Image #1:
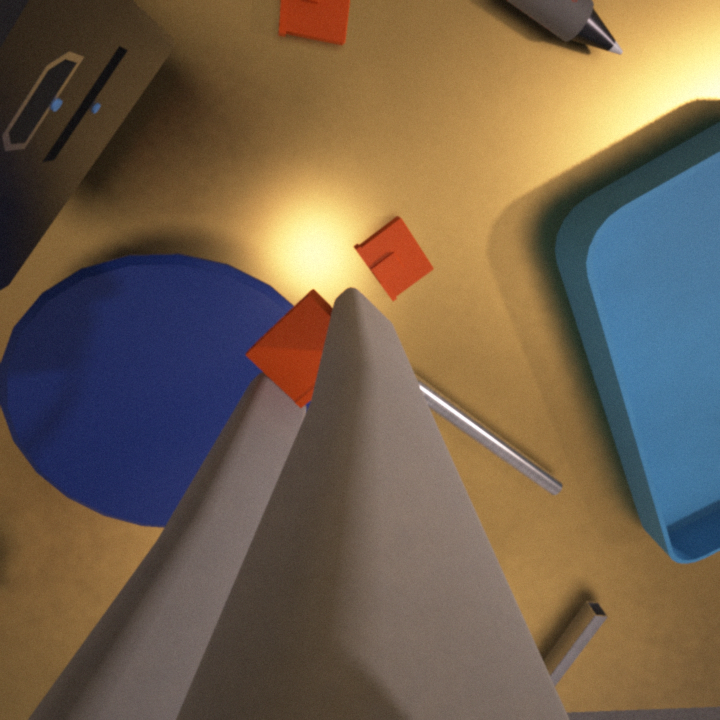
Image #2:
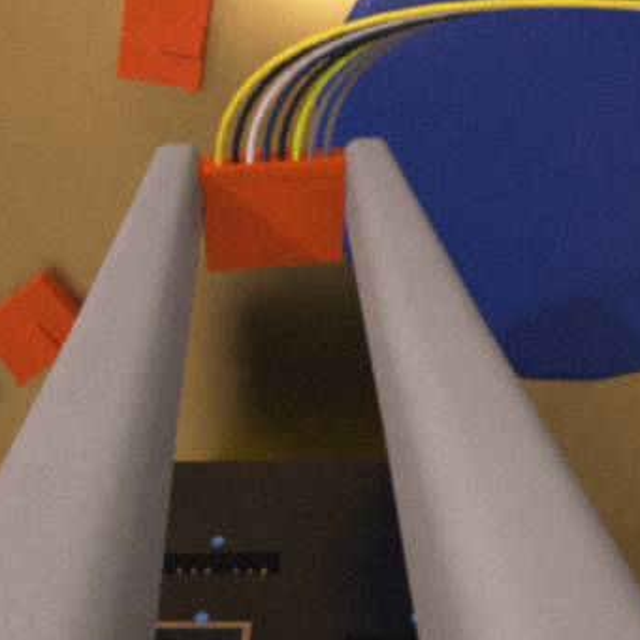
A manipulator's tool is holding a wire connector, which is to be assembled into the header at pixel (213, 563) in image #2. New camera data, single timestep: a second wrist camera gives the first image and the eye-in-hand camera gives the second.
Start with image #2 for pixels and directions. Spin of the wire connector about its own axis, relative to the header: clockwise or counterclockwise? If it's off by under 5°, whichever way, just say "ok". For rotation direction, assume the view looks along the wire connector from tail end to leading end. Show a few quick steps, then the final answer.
Across its leading end, its midline runs from (206, 264) to (339, 254)
Matched to the header, that would run from (207, 256) to (340, 261)
So it's rolled about 12° counterclockwise
Answer: counterclockwise

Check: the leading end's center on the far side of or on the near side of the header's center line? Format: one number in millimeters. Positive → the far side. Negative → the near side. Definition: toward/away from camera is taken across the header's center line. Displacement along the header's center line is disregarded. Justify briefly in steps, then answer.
Image #2: leading end at (273, 259), header at (213, 563)
Image #1: leading end at (278, 321), header at (84, 106)
Let g be the gap along the axis, d the offset away from image #2's camera, and s the offset to the right in image #2
s ≈ 14.4 mm
In image #2 it looks 45.4 mm out along the axis: 0.79 g + 0.61 d - 0.03 s = 45.4
In image #1 it looks 53.6 mm out along the axis: 0.97 g + 0.22 d + 0.08 s = 53.6
Solving: g = 52.4 mm, d = 7.2 mm
Answer: +7.2

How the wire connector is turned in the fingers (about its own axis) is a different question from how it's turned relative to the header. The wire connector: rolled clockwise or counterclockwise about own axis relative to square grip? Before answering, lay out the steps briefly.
Across its leading end, its midline runs from (206, 264) to (339, 254)
Square in the fingers, that would run from (206, 260) to (340, 258)
So it's rolled about 7° counterclockwise
Answer: counterclockwise

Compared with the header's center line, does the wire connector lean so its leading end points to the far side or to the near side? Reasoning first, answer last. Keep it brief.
If it were straight, the wire connector would be seen about 69° from end-on
It's seen about 55° from end-on
Its tail end leans 69 - 55 = 14° to the near side, so its leading end points to the far side
Answer: far side
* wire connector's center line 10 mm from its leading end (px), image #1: (307, 350)
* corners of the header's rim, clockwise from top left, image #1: (119, 45), (128, 50), (54, 160), (41, 162)
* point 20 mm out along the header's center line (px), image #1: (187, 189)
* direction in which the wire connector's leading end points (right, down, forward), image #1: [-0.69, -0.70, -0.21]
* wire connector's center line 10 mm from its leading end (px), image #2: (273, 209)
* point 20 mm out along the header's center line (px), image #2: (204, 461)
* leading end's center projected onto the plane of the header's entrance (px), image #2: (291, 526)
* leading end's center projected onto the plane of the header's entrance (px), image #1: (64, 163)

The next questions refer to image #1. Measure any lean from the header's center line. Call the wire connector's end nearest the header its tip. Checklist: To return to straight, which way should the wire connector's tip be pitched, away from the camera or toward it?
The tip should be pitched 12° toward the camera.

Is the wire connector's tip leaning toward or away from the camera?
It's leaning away from the camera.

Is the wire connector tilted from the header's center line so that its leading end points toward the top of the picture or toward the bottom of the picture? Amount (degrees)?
8° up

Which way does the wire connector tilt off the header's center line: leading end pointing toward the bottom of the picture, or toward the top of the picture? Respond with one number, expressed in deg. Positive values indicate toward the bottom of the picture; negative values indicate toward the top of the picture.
-8
